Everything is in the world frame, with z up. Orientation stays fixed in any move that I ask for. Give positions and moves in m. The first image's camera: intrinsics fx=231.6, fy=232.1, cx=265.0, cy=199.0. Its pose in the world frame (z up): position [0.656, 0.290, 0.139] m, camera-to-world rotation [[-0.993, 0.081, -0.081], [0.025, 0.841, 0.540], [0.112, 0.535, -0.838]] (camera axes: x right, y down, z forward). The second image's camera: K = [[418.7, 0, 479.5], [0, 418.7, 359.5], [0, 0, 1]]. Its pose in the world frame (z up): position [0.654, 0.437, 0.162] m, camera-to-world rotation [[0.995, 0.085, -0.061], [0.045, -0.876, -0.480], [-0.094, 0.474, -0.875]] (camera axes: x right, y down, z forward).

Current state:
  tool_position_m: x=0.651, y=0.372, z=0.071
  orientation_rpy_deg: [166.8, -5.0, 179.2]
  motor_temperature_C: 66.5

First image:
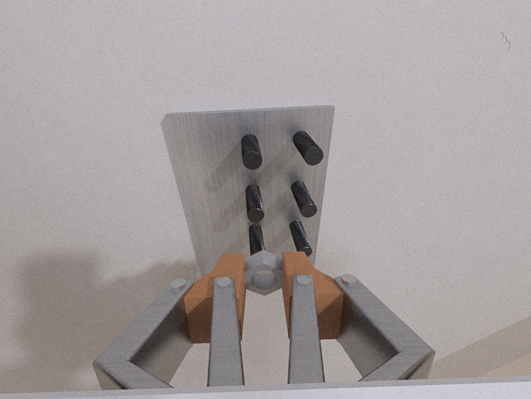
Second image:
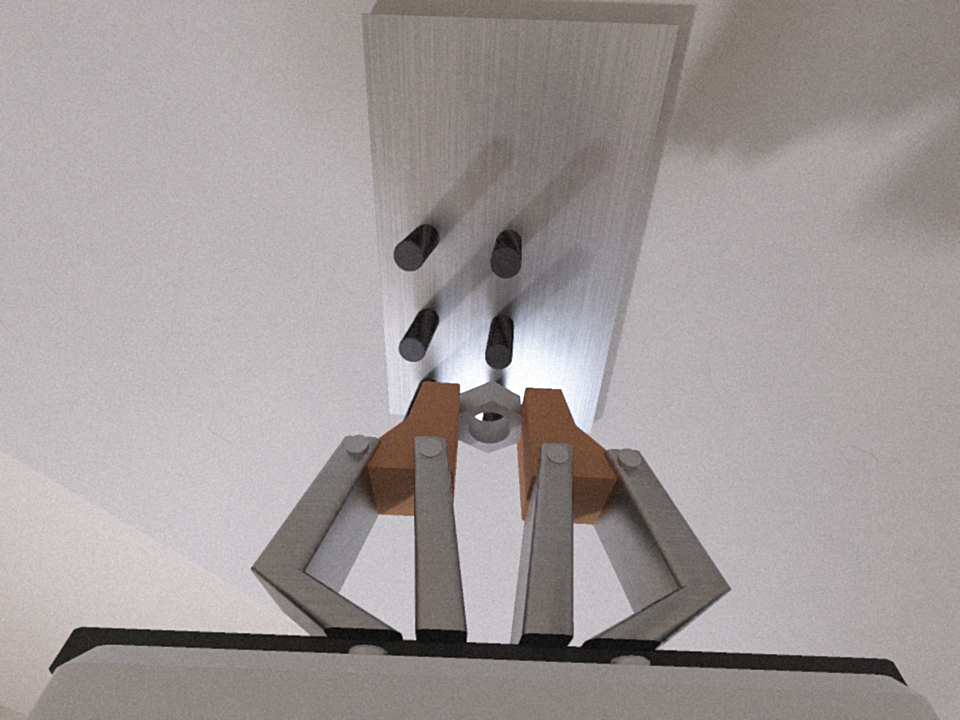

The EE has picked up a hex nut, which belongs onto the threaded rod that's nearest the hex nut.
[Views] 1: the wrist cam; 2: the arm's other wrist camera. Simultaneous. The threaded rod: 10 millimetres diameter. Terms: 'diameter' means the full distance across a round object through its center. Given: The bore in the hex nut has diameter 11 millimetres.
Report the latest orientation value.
[166.8, -5.0, 179.2]
